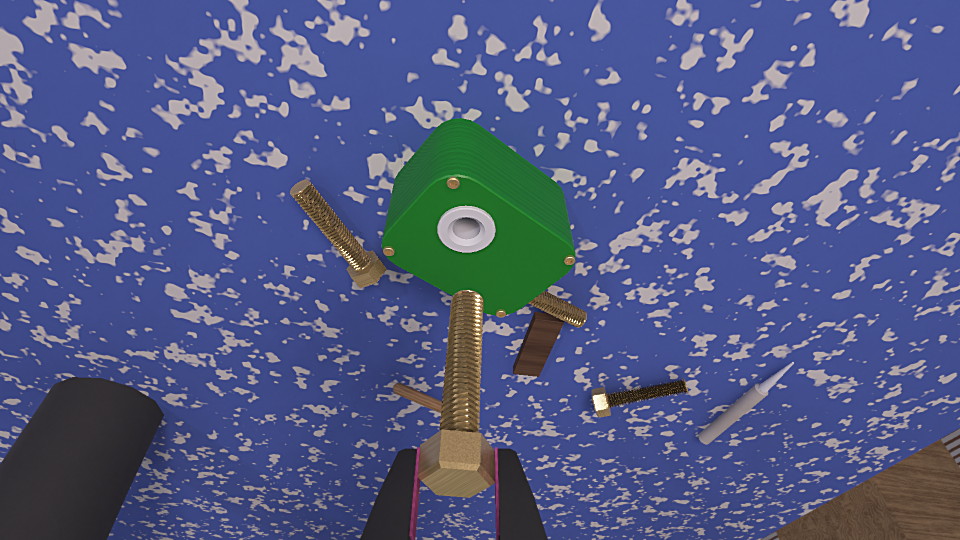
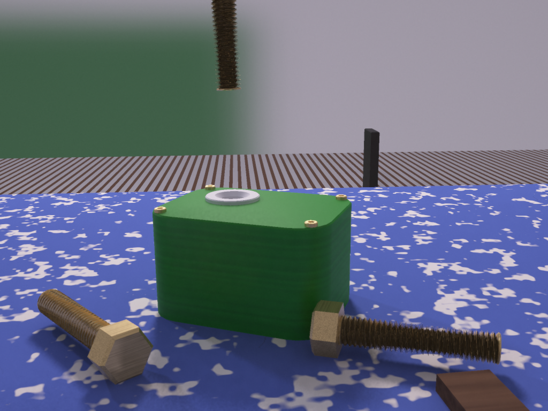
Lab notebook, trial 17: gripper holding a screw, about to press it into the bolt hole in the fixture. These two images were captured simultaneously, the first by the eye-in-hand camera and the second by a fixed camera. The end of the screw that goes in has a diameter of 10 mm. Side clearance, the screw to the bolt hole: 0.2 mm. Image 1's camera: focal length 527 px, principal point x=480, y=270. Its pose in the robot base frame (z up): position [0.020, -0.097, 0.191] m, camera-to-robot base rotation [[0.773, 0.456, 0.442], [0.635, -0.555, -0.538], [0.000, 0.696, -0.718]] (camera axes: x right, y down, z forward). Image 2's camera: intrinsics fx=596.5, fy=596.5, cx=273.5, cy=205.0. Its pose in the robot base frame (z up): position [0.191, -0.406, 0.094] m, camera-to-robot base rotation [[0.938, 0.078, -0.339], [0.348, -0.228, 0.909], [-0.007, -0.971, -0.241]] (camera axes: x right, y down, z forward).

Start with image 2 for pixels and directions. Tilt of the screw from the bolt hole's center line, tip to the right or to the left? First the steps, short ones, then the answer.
Tip at x=228, y=90
30 mm back along its center line: x=224, y=9
If it were straight, that would be at x=226, y=9
The difference has a component of 2.6 px to the left
At about 2.66 px/mm, that's 2.6 / 2.66 = 1.0 mm
Its back end leans asin(1.0 / 30) = 2° that way, so its tip points to the right
Answer: Right
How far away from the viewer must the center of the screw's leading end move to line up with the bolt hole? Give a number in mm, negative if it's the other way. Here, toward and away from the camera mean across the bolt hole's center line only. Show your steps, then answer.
Image 2: tip at x=228, y=90, bolt hole at x=232, y=194
Image 1: tip at x=467, y=300, bolt hole at x=466, y=231
Let g be the gap along the axis, d the offset away from image 2's camera, and s the offset to the right in image 2
s ≈ -0.5 mm
In image 2 it looks 40.8 mm out along the axis: 0.97 g + 0.22 d = 40.8
In image 1 it looks 20.9 mm out along the axis: 0.64 g - 0.75 d + 0.17 s = 20.9
Solving: g = 40.6 mm, d = 6.6 mm
Answer: -6.6
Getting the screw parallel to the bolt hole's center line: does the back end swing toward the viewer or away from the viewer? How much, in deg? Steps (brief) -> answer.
If it were straight, the screw would be seen about 87° from end-on
It's seen about 88° from end-on
Its back end leans 88 - 87 = 1° away from the viewer, so its tip points toward the viewer
Answer: Toward, 1 deg
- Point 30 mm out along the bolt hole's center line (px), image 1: x=464, y=290
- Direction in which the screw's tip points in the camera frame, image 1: [0.03, -0.68, 0.73]
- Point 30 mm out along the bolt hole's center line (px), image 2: x=230, y=118
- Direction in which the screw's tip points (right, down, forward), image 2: [0.04, 0.97, 0.23]
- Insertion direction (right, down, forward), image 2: [0.01, 0.97, 0.24]
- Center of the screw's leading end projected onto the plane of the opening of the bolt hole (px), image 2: x=231, y=191
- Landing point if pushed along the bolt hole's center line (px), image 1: x=469, y=217
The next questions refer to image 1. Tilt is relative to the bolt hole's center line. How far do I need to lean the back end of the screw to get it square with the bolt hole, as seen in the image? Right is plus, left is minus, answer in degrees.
2°
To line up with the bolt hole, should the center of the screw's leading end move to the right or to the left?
Left
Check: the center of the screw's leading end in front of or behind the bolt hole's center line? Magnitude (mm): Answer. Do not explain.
In front, 6.6 mm
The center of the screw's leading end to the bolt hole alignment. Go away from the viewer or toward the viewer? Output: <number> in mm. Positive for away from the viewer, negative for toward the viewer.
6.6
